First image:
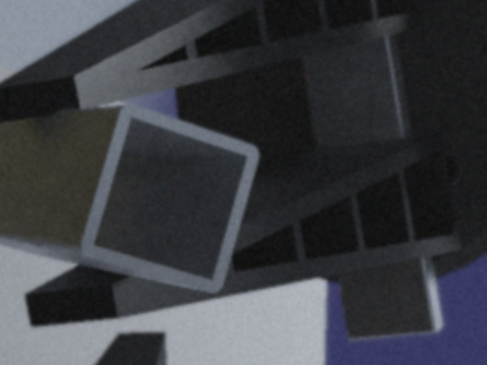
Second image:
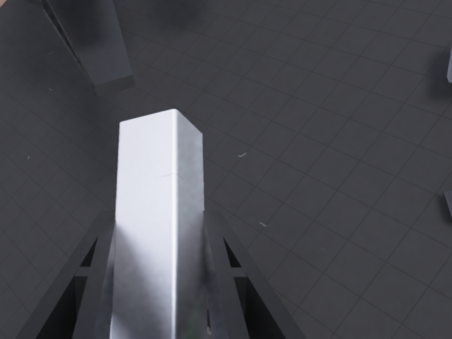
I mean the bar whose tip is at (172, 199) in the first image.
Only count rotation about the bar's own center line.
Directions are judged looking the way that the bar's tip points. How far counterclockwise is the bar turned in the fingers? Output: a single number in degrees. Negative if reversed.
28
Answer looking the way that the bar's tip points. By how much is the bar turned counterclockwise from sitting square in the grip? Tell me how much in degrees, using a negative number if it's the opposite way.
28
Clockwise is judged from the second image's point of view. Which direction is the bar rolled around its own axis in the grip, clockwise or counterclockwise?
counterclockwise
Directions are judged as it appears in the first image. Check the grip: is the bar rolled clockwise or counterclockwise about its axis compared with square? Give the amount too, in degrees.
clockwise, 28°
